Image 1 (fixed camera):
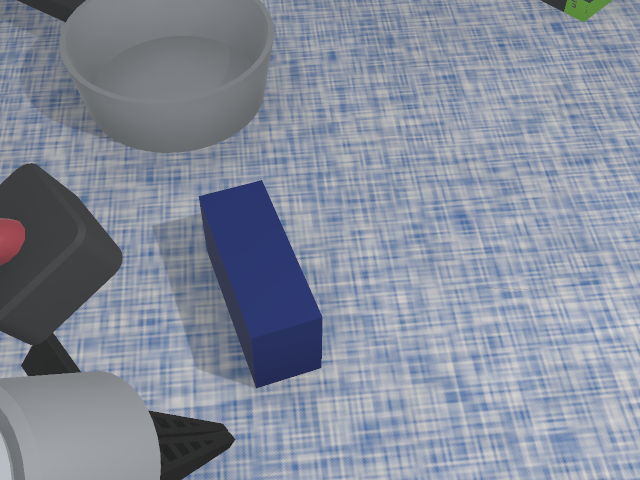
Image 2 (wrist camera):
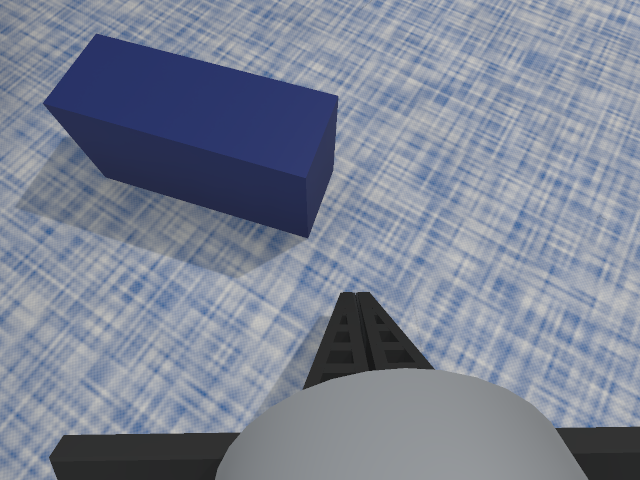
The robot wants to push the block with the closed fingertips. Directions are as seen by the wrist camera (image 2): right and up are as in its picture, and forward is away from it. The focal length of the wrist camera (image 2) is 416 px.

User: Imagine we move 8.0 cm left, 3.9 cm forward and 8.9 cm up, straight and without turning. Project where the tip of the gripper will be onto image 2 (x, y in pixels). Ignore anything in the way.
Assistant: (170, 87)

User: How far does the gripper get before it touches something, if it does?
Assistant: About 3.4 cm

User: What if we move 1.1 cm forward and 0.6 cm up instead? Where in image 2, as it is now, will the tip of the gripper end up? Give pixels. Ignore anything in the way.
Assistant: (352, 280)

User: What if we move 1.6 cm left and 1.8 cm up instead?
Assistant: (310, 249)

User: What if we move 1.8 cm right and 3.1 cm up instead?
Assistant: (404, 210)

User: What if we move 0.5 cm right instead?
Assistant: (369, 298)
